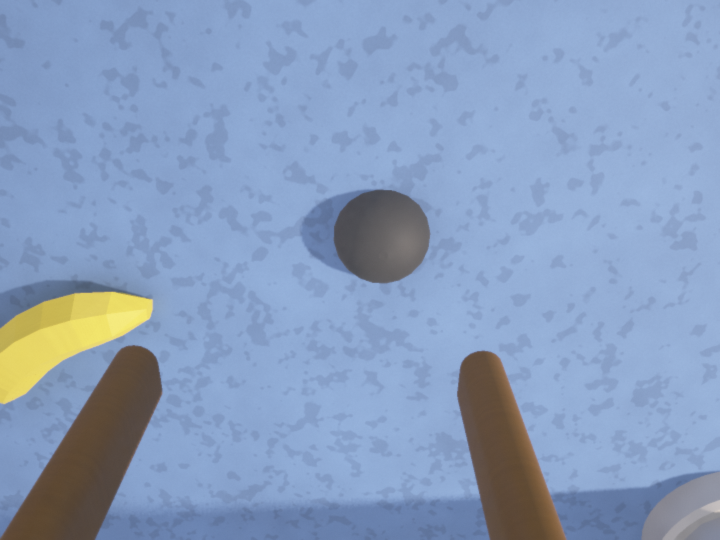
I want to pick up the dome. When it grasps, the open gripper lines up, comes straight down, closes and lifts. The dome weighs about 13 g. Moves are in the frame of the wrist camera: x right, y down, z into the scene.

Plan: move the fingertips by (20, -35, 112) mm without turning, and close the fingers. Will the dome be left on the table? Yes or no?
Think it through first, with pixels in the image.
Open fingertips: (296, 245) and (462, 248)
Their height above the table: 15 mm
Way in: clear.
The fingers overlap it by 7 mm from their tips.
They meet a corner or a slope.
That's too steep for friction to hold.
Answer: Yes

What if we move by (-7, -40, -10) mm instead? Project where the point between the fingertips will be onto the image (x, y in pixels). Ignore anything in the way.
(273, 203)

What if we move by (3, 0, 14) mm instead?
(325, 366)

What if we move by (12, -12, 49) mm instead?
(360, 312)

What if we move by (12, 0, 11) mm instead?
(362, 368)

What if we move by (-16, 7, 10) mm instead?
(250, 396)

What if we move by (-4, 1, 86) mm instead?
(317, 338)

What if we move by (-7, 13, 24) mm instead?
(291, 406)

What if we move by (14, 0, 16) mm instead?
(369, 365)
